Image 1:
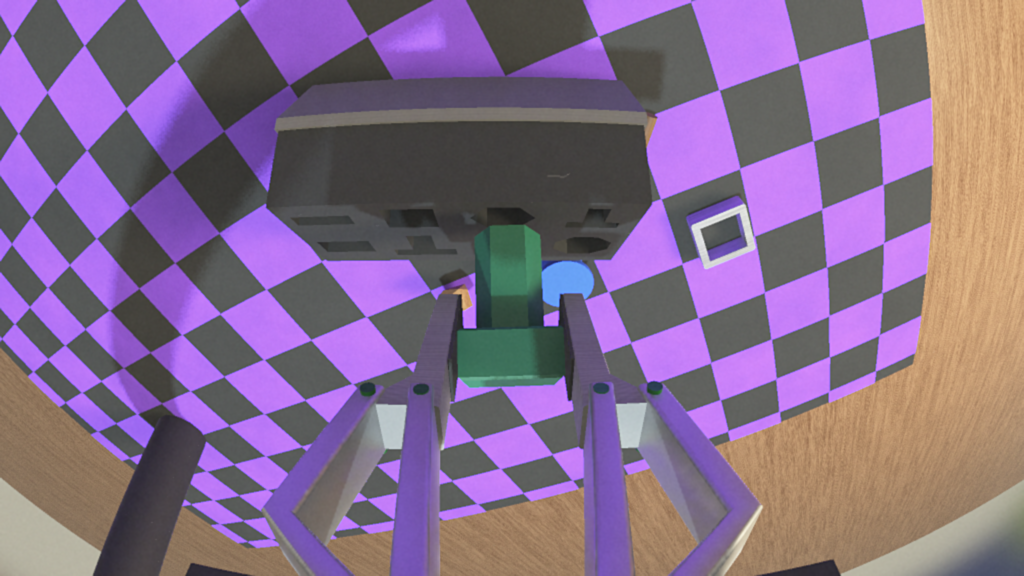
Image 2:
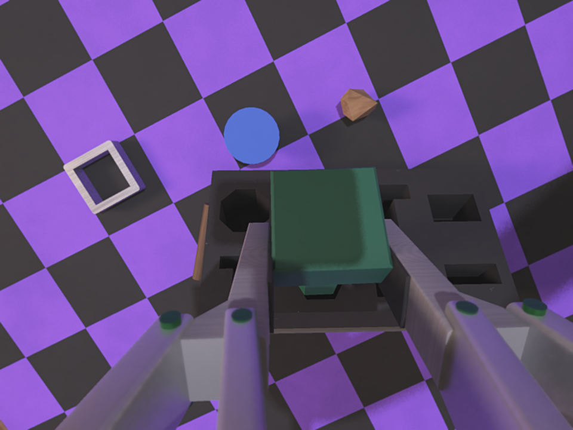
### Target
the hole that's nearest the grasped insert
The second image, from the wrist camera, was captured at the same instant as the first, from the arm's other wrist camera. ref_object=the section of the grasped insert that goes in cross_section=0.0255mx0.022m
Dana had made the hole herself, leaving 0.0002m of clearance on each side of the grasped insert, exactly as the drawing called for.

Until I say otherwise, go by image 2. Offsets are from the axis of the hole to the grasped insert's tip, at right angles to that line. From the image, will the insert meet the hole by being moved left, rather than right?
No

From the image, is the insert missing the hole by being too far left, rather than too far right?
Yes

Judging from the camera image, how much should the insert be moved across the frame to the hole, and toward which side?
1.7 mm toward the right

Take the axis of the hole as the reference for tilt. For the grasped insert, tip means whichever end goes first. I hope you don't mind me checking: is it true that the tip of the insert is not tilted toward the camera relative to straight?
Yes

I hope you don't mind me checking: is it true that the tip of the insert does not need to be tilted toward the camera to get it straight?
No
